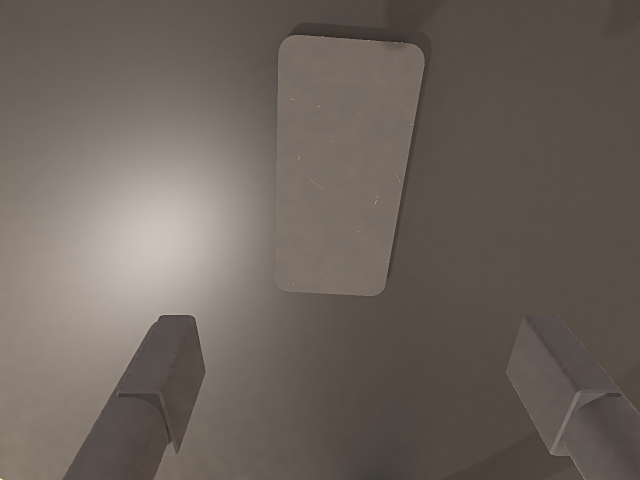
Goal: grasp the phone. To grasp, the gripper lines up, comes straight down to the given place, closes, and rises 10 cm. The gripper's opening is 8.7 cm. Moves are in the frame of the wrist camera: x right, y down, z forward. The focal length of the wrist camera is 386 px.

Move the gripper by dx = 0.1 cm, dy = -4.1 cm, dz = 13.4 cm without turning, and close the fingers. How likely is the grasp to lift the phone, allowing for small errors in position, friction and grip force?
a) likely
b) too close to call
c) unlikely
b
